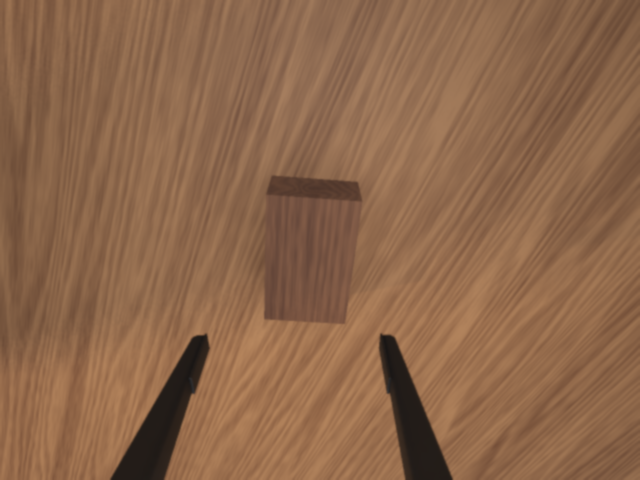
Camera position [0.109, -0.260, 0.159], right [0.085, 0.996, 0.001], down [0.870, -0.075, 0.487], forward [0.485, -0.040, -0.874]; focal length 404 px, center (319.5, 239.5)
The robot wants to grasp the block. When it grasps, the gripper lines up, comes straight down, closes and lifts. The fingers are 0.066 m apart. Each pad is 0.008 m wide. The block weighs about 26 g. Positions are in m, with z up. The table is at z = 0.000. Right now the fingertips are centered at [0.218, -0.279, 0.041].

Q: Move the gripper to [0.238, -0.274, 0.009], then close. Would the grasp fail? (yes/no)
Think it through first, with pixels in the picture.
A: Open fingertips: [244, 324] and [382, 324]
Their height above the table: 0.009 m
Way in: clear.
Between the pads: nothing. They close 0.006 m to the side of it.
Answer: yes

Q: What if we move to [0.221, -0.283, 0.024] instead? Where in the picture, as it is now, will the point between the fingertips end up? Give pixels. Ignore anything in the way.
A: [288, 317]

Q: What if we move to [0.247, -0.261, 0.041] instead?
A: [344, 389]
